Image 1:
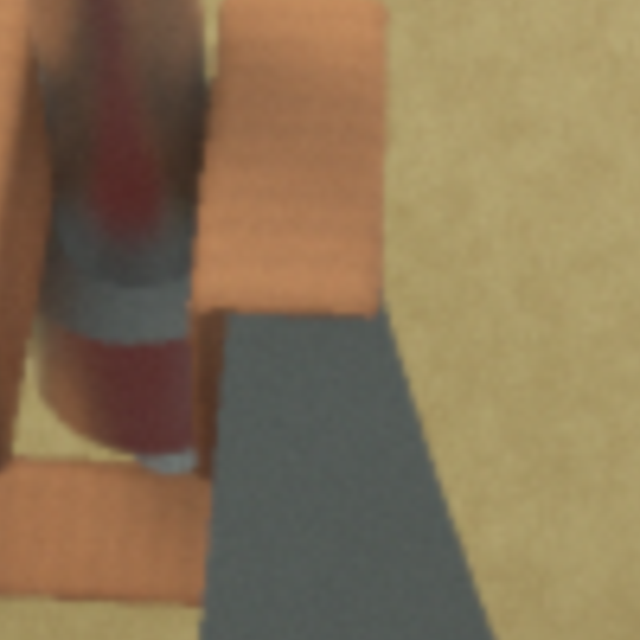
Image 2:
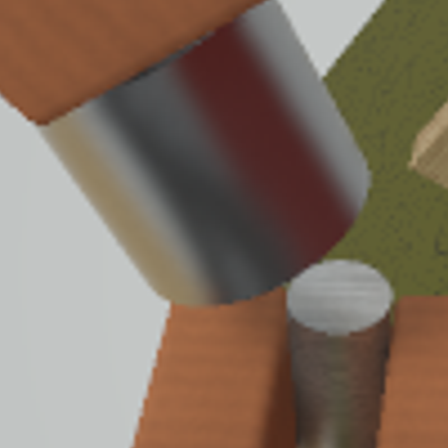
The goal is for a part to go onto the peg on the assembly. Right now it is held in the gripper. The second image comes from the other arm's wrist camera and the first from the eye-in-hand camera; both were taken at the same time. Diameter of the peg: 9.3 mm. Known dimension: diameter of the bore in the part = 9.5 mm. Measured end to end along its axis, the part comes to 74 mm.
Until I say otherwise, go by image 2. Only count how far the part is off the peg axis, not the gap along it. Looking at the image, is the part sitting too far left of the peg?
Yes
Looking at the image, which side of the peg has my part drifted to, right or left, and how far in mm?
Left, 6.7 mm
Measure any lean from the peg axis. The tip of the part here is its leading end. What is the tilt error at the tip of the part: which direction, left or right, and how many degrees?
Right, 22°
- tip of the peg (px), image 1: (173, 416)
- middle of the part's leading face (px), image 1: (157, 332)
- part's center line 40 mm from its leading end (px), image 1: (125, 82)
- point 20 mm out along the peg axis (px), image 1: (154, 419)
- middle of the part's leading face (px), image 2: (255, 218)
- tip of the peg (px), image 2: (339, 296)
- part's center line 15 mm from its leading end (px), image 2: (170, 81)
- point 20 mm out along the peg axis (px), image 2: (332, 119)
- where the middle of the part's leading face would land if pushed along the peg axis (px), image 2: (263, 300)
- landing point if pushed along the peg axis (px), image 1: (166, 335)
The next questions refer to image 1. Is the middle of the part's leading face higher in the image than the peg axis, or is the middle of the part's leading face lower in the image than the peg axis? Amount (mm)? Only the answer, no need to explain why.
higher, 6.6 mm
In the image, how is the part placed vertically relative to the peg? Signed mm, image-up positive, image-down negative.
+6.6 mm
